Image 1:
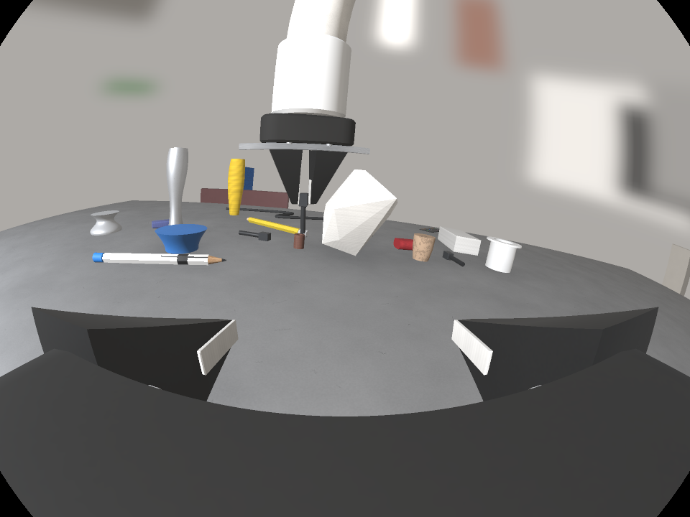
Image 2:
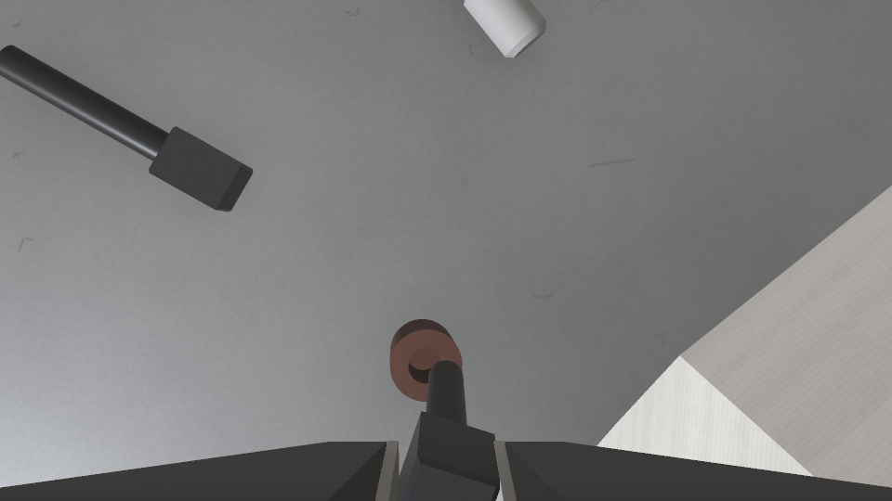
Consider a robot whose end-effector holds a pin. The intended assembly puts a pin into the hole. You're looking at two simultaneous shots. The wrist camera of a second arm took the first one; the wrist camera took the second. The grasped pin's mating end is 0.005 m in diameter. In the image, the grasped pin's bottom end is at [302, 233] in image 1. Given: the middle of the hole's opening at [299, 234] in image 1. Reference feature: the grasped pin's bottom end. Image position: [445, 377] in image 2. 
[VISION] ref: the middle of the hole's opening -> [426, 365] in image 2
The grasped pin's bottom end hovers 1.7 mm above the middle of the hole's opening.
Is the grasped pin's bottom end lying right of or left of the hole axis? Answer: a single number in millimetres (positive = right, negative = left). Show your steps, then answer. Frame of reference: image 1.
Tip at [302, 233], hole at [299, 234]
Gap along the axis ≈ 1.7 mm
Pushed straight in, it lands at [302, 234]
Its miss has a component of 2.9 px right
Scale that way ≈ 1.01 px/mm
Offset = 2.9 / 1.01 = 2.9 mm
Final answer: 2.9

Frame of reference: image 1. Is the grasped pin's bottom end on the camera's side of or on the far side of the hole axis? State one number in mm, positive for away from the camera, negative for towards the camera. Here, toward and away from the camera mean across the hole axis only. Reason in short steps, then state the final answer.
Tip at [302, 233], hole at [299, 234]
Gap along the axis ≈ 1.7 mm
Pushed straight in, it lands at [302, 234]
Its miss has a component of 0.2 px towards the camera
Scale that way ≈ 0.21 px/mm
Offset = 0.2 / 0.21 = 1.0 mm
Final answer: -1.0

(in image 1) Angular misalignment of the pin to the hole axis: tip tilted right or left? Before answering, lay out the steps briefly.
Tip at [302, 233]
30 mm back along its center line: [303, 203]
If it were straight, that would be at [305, 202]
The difference has a component of 1.8 px left
At about 1.05 px/mm, that's 1.8 / 1.05 = 1.7 mm
Its rear end leans asin(1.7 / 30) = 3° that way, so its tip points right
Final answer: right

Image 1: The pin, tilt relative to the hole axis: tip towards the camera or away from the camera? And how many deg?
away, 7 degrees
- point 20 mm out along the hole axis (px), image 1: [301, 214]
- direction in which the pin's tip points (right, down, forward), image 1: [-0.08, 0.91, 0.40]
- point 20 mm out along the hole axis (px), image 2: [434, 395]
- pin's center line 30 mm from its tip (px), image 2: [445, 466]
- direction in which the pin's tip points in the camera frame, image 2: [0.00, -0.13, 0.99]
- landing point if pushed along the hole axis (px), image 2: [445, 374]

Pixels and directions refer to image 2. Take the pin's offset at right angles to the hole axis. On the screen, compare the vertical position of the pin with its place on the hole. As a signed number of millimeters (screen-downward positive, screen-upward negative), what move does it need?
-1.4 mm

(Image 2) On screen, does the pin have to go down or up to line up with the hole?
Up

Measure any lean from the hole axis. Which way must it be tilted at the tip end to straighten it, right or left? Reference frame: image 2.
left

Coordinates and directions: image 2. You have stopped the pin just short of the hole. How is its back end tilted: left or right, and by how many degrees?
Left, 4°
